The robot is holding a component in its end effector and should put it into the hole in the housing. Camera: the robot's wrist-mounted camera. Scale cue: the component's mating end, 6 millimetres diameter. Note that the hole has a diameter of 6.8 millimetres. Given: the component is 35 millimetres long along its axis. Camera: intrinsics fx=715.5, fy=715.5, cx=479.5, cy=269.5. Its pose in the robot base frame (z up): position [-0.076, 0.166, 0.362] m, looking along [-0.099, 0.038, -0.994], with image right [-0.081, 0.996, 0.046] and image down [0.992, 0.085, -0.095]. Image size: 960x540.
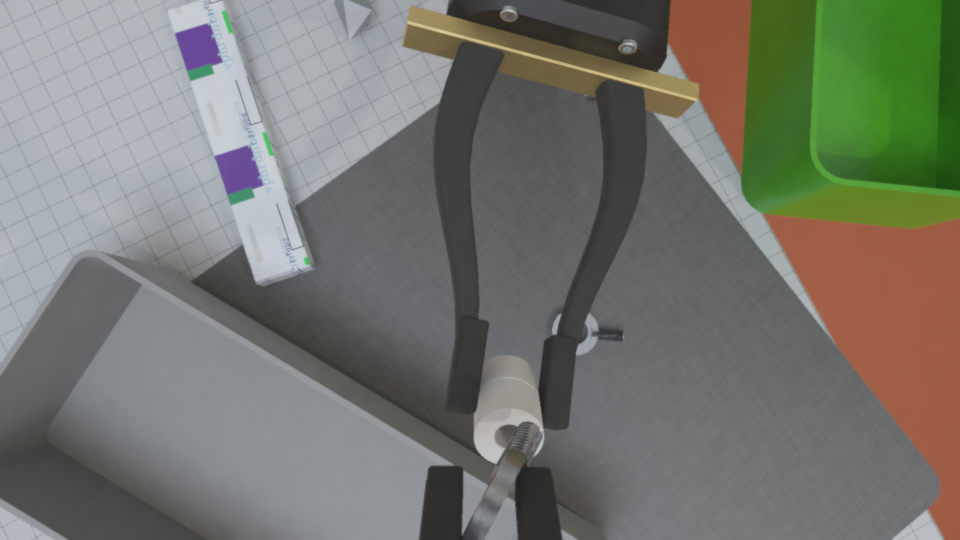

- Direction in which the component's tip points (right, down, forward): [0.37, -0.38, 0.85]
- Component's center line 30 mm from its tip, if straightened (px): (541, 537)
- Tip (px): (530, 432)
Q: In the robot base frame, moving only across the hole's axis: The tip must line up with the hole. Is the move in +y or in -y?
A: -y
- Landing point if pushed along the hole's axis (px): (527, 408)
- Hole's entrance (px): (508, 437)
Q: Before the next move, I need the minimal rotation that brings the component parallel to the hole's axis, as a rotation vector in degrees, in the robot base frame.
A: [-19, -2, 11]
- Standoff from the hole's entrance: 8.7 mm
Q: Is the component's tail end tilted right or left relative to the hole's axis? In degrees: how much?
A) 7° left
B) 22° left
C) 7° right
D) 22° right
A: B
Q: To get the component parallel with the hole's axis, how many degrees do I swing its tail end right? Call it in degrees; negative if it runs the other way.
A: 22
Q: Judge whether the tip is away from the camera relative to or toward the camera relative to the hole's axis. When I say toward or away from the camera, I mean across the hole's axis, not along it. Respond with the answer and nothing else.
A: Toward
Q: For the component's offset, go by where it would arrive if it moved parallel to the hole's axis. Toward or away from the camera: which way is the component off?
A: Toward the camera
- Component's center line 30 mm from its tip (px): (478, 528)
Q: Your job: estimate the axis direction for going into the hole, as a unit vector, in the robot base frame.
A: [-0.50, 0.00, -0.87]
